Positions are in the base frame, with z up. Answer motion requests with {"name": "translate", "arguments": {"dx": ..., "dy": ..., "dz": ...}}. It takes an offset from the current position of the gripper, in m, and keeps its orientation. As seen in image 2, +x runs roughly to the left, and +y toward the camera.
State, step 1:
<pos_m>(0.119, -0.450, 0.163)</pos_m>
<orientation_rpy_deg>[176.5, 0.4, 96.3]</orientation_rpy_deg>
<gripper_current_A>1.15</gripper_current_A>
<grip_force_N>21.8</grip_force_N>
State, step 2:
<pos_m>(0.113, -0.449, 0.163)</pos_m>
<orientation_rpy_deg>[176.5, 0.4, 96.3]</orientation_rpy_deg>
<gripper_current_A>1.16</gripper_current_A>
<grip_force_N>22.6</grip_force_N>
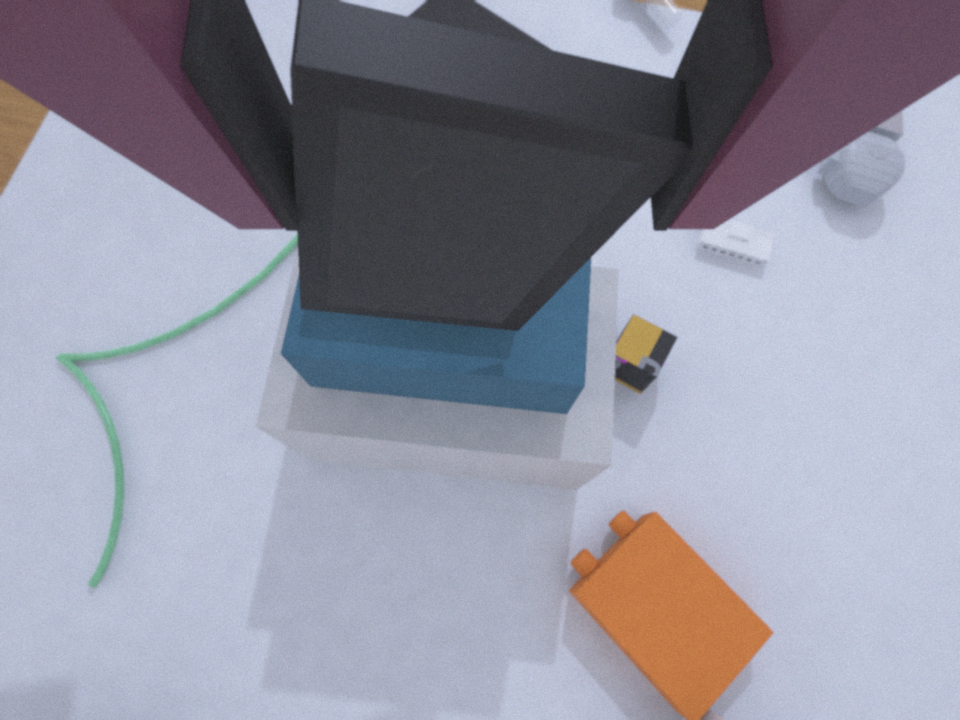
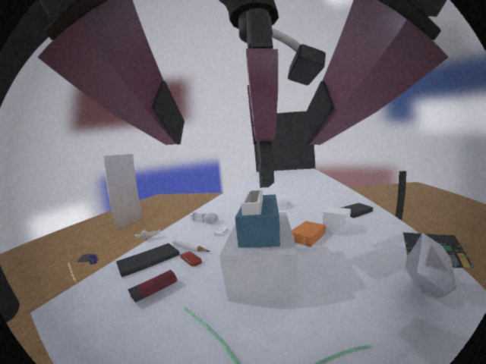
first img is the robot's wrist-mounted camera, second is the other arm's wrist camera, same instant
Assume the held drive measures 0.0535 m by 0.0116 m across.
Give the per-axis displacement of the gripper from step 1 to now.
(-0.006, 0.001, 0.000)
